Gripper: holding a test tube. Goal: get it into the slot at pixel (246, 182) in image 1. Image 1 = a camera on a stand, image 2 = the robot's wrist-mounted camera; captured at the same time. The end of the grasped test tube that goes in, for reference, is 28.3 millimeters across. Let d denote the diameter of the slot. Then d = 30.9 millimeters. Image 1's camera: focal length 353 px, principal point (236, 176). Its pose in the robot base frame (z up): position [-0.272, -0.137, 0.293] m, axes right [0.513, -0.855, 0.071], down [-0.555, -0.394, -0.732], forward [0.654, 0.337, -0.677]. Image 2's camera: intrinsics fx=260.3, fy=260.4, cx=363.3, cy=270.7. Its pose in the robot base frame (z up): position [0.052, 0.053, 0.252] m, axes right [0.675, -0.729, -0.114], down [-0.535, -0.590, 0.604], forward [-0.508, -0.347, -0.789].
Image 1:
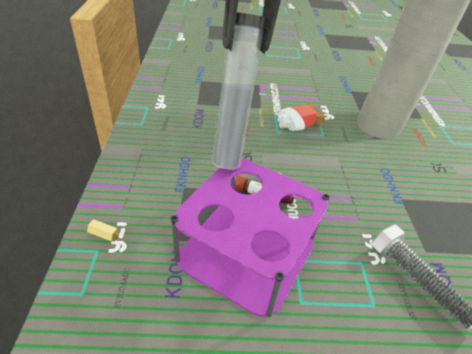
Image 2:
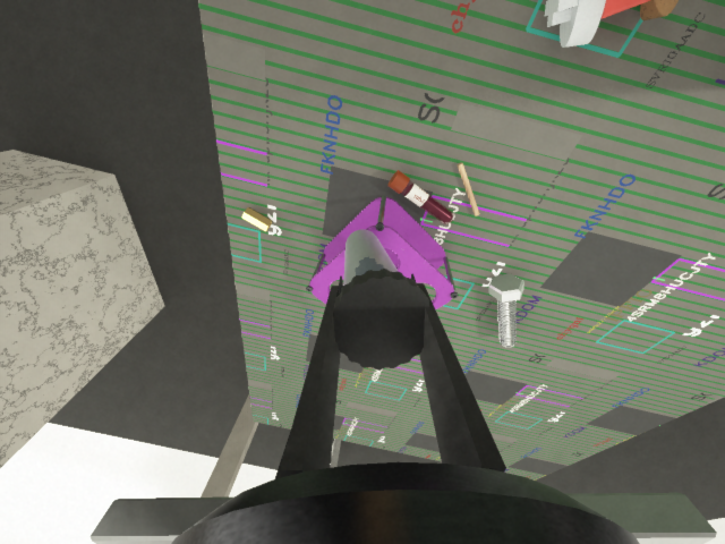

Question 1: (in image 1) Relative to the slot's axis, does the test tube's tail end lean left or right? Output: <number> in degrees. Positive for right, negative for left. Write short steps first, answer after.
Tip at (225, 164)
50 mm back along its center line: (233, 114)
If it were straight, that would be at (228, 121)
The difference has a component of 3.6 px right
At about 1.11 px/mm, that's 3.6 / 1.11 = 3.2 mm
Its tail end leans asin(3.2 / 50) = 4° that way, so its tip points left
=> 4
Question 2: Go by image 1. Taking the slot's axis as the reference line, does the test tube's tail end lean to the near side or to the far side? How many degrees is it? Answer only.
22° to the far side
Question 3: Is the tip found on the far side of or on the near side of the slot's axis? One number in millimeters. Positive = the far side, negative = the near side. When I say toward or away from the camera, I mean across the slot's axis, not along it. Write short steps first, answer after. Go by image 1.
Image 1: tip at (225, 164), slot at (246, 182)
Image 2: tip at (362, 246), slot at (381, 263)
Let g be the gap along the axis, d the offset away from image 1's camera, and s the offset to the right in image 1
s ≈ -21.0 mm
In image 1 it looks 13.9 mm out along the axis: 0.73 g + 0.68 d + 0.03 s = 13.9
In image 2 it looks -12.4 mm out along the axis: 0.58 g - 0.79 d + 0.18 s = -12.4
Solving: g = 5.8 mm, d = 15.2 mm
=> 15.2
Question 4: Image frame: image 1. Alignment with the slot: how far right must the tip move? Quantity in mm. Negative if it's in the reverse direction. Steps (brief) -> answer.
Tip at (225, 164), slot at (246, 182)
Gap along the axis ≈ 5.8 mm
Pushed straight in, it lands at (225, 169)
Its miss has a component of 21.7 px left
Scale that way ≈ 1.04 px/mm
Offset = 21.7 / 1.04 = 20.9 mm
=> 20.9
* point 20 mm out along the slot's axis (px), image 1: (248, 166)
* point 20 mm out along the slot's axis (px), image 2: (380, 277)
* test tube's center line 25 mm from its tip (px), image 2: (364, 253)
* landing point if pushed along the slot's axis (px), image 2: (363, 242)
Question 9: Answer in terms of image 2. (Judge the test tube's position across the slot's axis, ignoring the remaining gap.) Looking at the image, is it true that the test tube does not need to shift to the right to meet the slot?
No
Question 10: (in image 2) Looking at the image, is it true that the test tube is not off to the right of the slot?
Yes
